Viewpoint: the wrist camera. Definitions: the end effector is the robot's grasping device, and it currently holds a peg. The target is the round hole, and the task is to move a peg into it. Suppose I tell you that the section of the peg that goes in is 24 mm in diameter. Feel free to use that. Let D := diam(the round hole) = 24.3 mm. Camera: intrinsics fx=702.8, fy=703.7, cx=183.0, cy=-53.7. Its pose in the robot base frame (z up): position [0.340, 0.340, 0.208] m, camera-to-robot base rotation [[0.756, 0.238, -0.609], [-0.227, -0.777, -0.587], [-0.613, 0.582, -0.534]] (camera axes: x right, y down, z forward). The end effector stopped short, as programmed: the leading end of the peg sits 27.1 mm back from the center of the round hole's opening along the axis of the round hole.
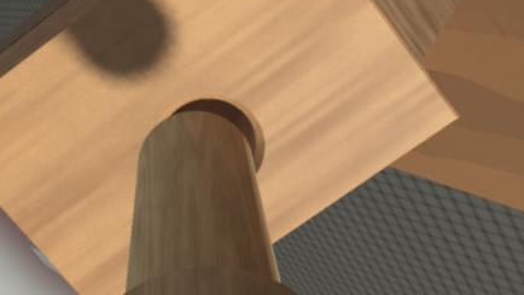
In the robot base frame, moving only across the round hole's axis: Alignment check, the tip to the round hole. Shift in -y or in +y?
-y
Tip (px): (195, 164)
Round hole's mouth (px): (208, 147)

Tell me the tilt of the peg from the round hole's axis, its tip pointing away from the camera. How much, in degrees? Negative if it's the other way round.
-0.1
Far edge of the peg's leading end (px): (197, 216)
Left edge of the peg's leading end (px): (138, 167)

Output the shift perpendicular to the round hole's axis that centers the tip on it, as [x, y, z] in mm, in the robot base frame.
[3.9, -9.4, 2.4]
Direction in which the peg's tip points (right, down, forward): [-0.01, -0.19, 0.98]
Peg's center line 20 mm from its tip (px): (198, 219)

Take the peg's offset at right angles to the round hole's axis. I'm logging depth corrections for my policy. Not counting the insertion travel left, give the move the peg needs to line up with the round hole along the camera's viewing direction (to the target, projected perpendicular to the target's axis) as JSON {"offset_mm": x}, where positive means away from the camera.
{"offset_mm": 10}

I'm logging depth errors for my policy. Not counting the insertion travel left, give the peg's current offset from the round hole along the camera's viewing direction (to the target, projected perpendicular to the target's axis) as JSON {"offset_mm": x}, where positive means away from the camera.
{"offset_mm": -10}

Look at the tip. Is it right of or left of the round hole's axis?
Left

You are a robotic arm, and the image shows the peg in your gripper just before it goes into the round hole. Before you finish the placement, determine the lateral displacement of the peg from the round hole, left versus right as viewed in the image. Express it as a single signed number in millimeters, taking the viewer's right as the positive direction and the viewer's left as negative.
-3 mm

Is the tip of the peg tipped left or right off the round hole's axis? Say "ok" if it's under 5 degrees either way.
ok
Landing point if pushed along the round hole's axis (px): (193, 110)

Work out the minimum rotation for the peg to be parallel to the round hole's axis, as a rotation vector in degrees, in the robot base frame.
[0, -1, 1]
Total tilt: 1.0 degrees
